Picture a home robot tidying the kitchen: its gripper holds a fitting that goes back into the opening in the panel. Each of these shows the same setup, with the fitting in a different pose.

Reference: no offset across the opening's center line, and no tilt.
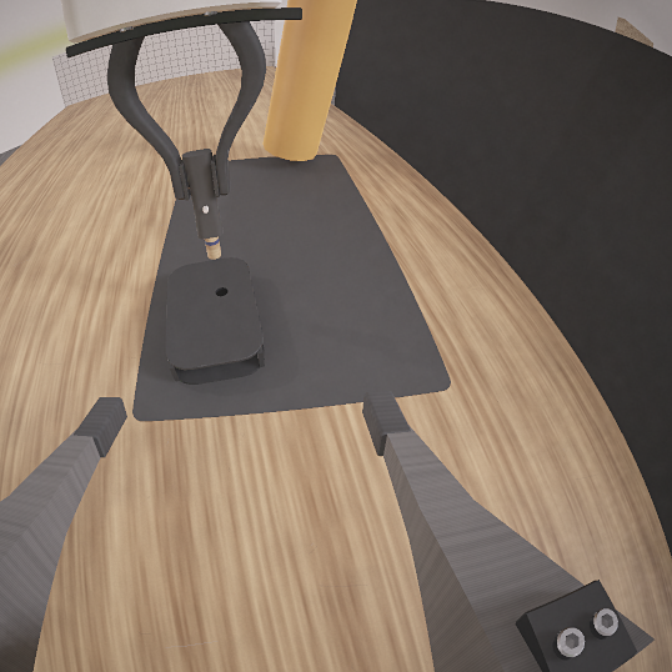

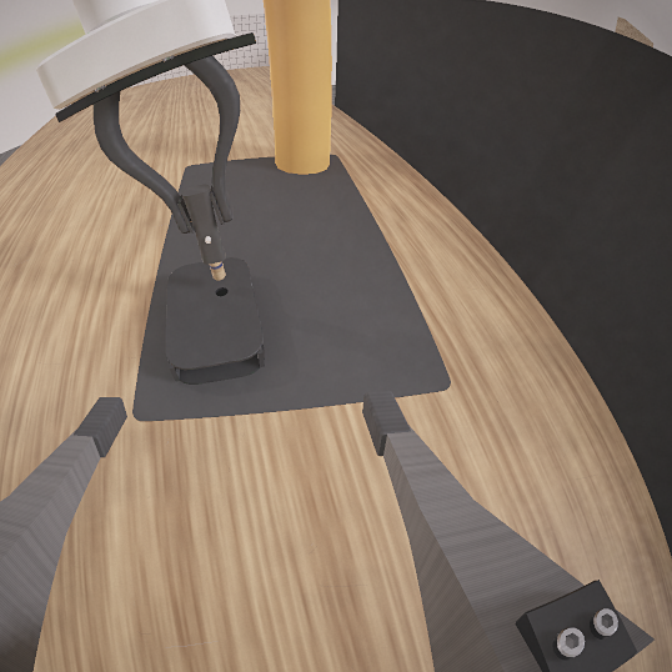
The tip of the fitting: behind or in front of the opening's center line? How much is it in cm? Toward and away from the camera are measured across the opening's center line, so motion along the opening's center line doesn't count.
0.40 cm behind
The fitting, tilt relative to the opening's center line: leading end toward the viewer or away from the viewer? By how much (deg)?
4° away
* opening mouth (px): [221, 291]

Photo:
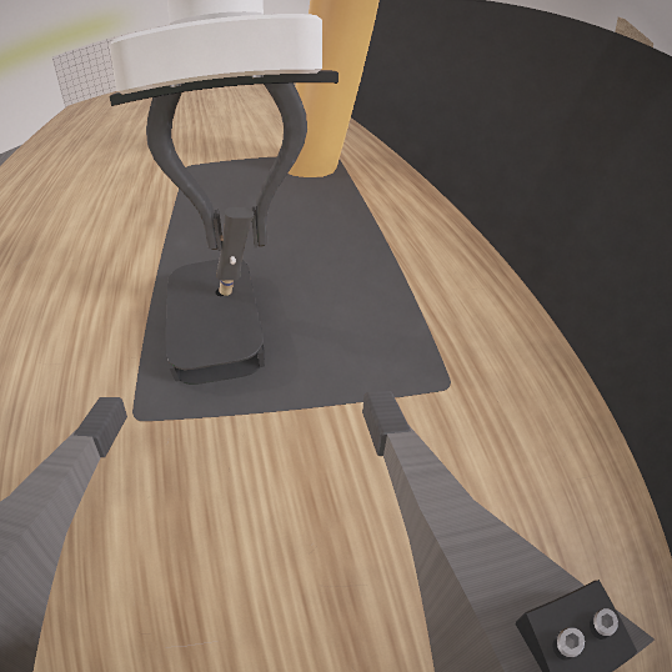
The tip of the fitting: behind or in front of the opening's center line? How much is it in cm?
0.19 cm in front
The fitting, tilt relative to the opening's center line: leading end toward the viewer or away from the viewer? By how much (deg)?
11° away
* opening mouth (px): [221, 291]

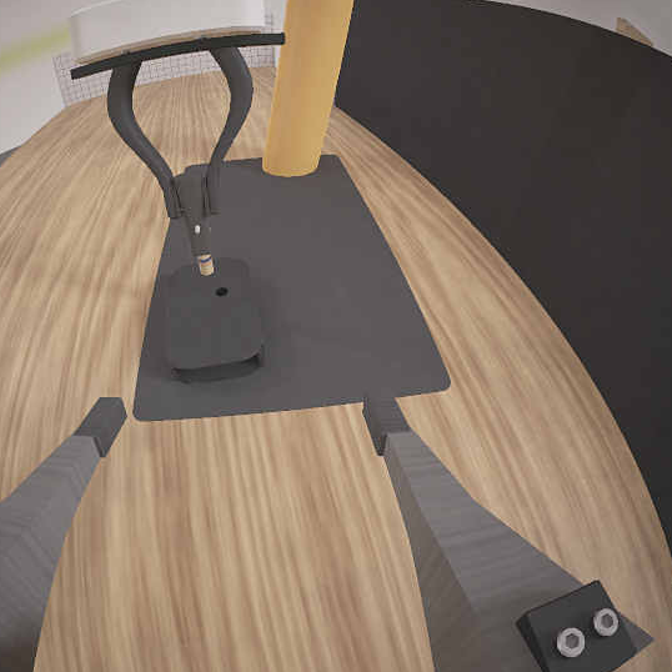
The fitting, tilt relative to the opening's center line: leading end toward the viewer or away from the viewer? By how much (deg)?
0°
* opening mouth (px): [221, 291]

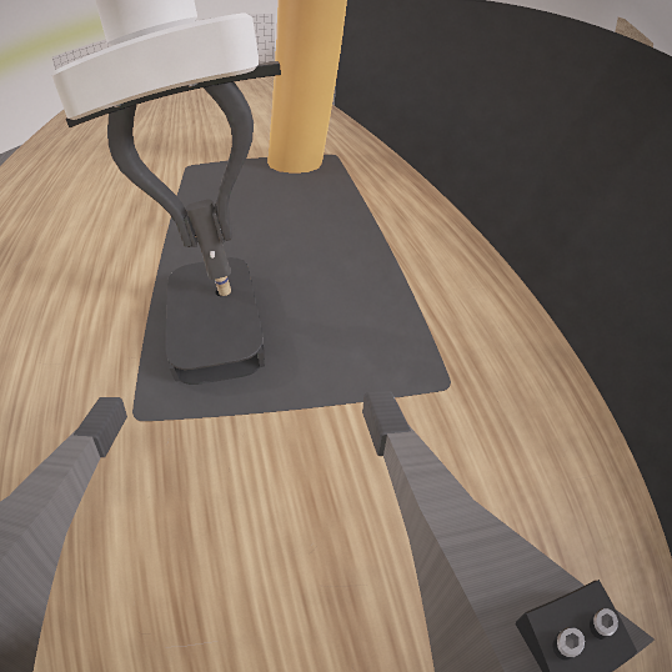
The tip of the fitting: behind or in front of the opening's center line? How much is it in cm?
0.10 cm in front
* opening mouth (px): [221, 291]

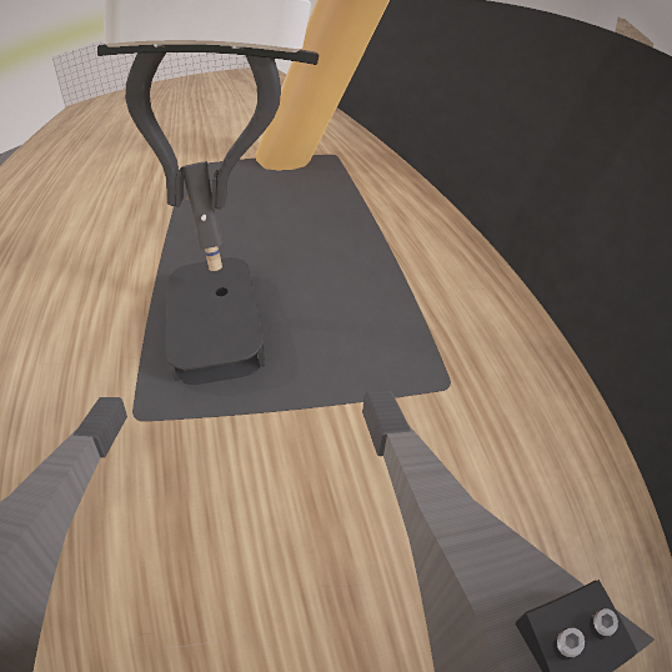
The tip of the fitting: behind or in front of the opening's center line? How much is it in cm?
0.13 cm behind
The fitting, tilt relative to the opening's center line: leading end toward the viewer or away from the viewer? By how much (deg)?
15° toward
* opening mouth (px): [221, 291]

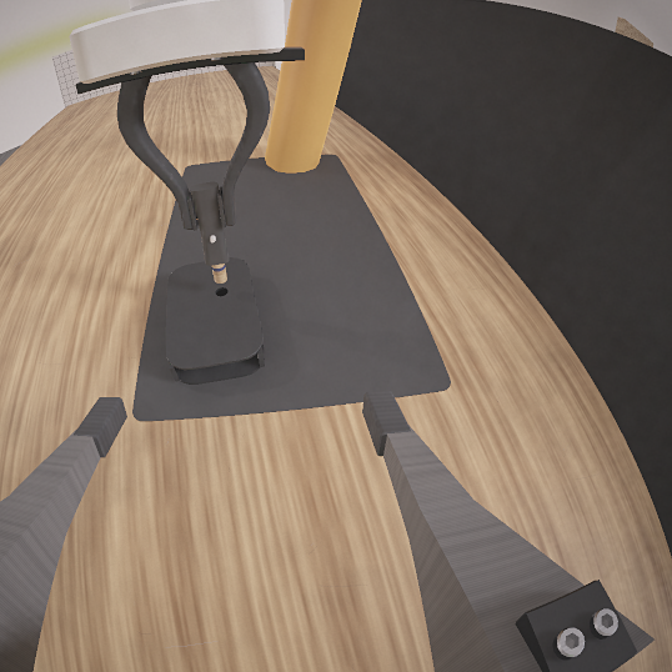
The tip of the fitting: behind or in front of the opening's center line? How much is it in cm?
0.08 cm in front
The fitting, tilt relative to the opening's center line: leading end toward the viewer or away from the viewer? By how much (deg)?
0°
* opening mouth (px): [221, 291]

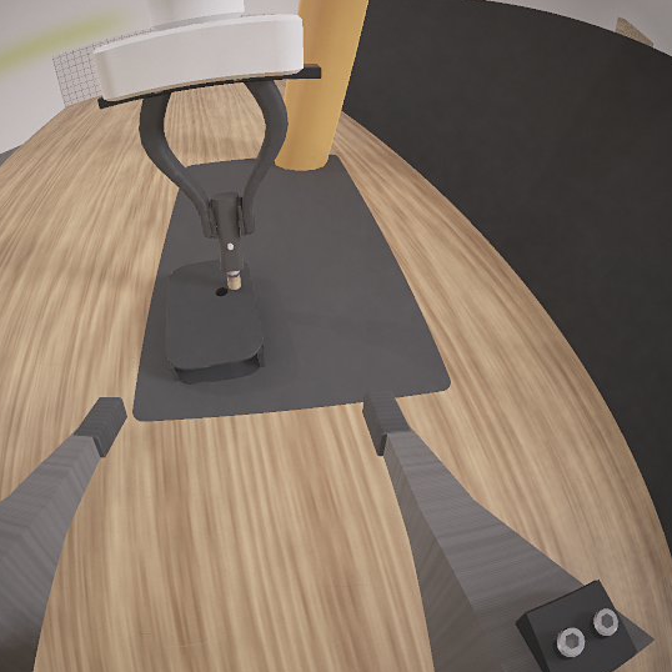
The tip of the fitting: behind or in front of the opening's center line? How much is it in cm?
0.20 cm behind
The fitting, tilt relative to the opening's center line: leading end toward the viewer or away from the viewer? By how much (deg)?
1° toward
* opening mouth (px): [221, 291]
